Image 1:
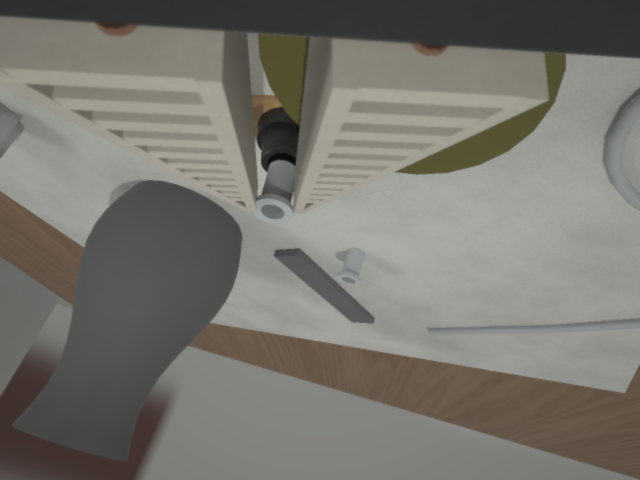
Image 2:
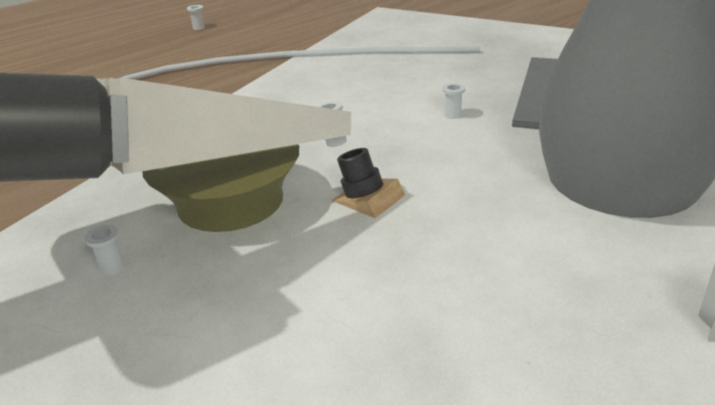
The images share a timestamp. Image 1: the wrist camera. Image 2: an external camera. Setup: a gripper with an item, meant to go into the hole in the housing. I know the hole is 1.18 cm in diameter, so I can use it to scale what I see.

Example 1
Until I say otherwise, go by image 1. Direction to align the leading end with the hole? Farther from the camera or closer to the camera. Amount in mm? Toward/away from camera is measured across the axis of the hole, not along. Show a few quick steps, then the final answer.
Image 1: leading end at (283, 170), hole at (282, 163)
Image 2: leading end at (336, 142), hole at (352, 153)
Let g be the gap along the axis, d the offset away from image 1's camera, and s the offset to the right in image 1
s ≈ 0.3 mm
In image 1 it looks 2.5 mm out along the axis: 0.73 g + 0.68 d = 2.5
In image 2 it looks -5.6 mm across the axis (right is positive): 0.9 d - 0.43 s = -5.6
Solving: g = 9.1 mm, d = -6.1 mm
Final answer: 6.1 mm farther
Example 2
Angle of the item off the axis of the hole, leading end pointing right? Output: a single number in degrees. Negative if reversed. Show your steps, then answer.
Leading end at (283, 170)
10 mm back along its center line: (277, 191)
If it were straight, that would be at (283, 191)
The difference has a component of 5.2 px left
At about 2.82 px/mm, that's 5.2 / 2.82 = 1.8 mm
Its rear end leans asin(1.8 / 10) = 10° that way, so its leading end points right
Final answer: 10
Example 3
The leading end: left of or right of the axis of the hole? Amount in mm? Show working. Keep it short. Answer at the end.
Leading end at (283, 170), hole at (282, 163)
Gap along the axis ≈ 9.1 mm
Pushed straight in, it lands at (283, 152)
Its miss has a component of 0.7 px right
Scale that way ≈ 2.61 px/mm
Offset = 0.7 / 2.61 = 0.3 mm
Final answer: 0.3 mm right
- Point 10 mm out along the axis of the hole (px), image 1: (282, 183)
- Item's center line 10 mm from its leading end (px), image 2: (332, 124)
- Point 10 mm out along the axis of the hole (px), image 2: (346, 135)
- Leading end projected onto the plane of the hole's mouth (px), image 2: (342, 158)
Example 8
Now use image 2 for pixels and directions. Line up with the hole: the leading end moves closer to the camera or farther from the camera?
Farther
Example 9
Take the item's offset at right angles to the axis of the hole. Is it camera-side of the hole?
Yes.
